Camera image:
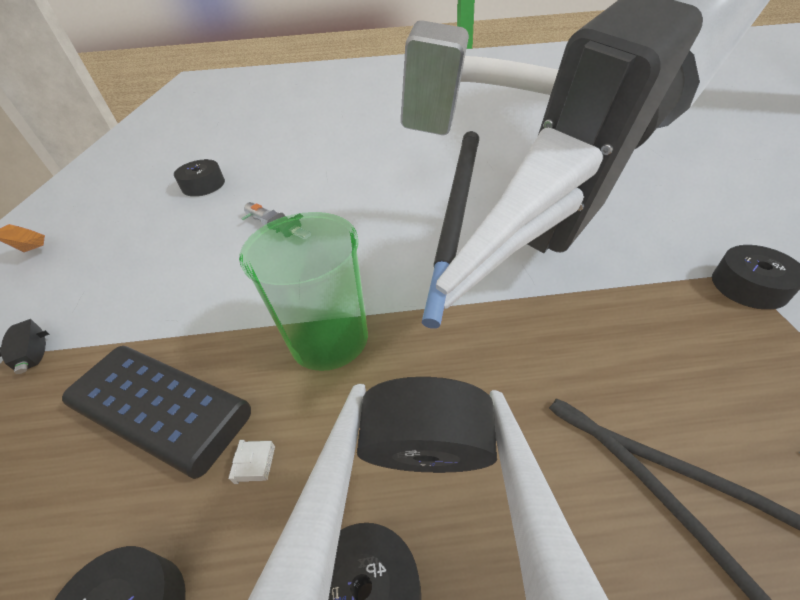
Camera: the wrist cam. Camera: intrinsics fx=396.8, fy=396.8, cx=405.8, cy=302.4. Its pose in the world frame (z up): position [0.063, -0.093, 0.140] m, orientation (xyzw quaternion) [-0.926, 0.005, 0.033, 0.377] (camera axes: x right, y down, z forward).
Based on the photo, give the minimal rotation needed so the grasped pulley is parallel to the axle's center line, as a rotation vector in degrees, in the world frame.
[-1, 2, -10]

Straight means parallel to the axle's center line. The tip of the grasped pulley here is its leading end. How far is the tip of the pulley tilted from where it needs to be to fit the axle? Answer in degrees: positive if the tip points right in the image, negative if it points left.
-10°

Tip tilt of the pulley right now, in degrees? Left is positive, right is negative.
+10°

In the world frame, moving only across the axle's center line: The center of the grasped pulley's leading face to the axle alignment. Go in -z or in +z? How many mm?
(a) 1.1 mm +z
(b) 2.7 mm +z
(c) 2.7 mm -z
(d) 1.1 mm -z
c

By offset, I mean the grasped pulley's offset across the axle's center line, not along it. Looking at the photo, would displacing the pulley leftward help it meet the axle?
Yes

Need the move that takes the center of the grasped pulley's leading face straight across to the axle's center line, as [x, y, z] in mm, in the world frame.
[-4.5, 1.4, -2.7]

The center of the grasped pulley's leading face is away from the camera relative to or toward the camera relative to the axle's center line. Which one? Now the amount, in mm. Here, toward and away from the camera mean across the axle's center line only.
3.4 mm toward

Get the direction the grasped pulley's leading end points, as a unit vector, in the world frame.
[0.04, 0.98, 0.18]
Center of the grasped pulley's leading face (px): [427, 401]
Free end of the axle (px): [430, 323]
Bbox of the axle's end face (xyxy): [421, 318, 440, 328]
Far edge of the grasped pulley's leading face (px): [422, 420]
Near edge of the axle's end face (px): [431, 318]
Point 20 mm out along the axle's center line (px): [420, 372]
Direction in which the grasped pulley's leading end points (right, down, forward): [0.05, -0.83, 0.55]
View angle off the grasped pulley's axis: 70°
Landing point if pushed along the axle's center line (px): [443, 321]
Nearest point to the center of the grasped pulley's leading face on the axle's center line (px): [413, 401]
